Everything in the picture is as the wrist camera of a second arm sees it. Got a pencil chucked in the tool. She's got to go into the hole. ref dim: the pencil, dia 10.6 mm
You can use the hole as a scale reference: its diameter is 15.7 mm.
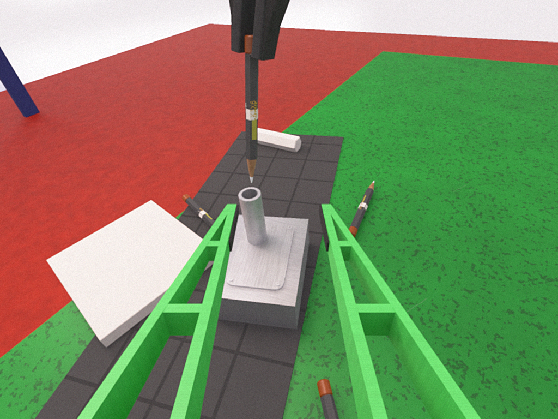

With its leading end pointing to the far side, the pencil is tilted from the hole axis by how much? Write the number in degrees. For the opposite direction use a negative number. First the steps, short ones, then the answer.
Leading end at (251, 182)
50 mm back along its center line: (251, 129)
If it were straight, that would be at (243, 133)
The difference has a component of 3.9 px to the far side
At about 0.55 px/mm, that's 3.9 / 0.55 = 7.1 mm
Its top leans asin(7.1 / 50) = 8° that way, so its leading end points to the near side
So: -8
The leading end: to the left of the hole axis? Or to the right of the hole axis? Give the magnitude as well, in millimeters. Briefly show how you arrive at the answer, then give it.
Leading end at (251, 182), hole at (249, 193)
Gap along the axis ≈ 13.9 mm
Pushed straight in, it lands at (253, 194)
Its miss has a component of 3.8 px right
Scale that way ≈ 1.05 px/mm
Offset = 3.8 / 1.05 = 3.6 mm
So: Right, 3.6 mm
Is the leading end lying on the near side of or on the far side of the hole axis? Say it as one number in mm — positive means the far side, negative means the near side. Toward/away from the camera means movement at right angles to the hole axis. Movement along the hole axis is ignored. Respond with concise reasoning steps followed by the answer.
Leading end at (251, 182), hole at (249, 193)
Gap along the axis ≈ 13.9 mm
Pushed straight in, it lands at (253, 194)
Its miss has a component of 1.2 px to the near side
Scale that way ≈ 0.64 px/mm
Offset = 1.2 / 0.64 = 1.9 mm
So: -1.9
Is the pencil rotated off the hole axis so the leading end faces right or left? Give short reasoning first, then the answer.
Leading end at (251, 182)
50 mm back along its center line: (251, 129)
If it were straight, that would be at (243, 133)
The difference has a component of 9.1 px right
At about 1.21 px/mm, that's 9.1 / 1.21 = 7.5 mm
Its top leans asin(7.5 / 50) = 9° that way, so its leading end points left
So: Left
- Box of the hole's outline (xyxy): [241, 188, 257, 199]
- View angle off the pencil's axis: 63°
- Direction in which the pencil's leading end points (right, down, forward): [-0.05, 0.85, 0.52]
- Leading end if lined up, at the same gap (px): (247, 182)
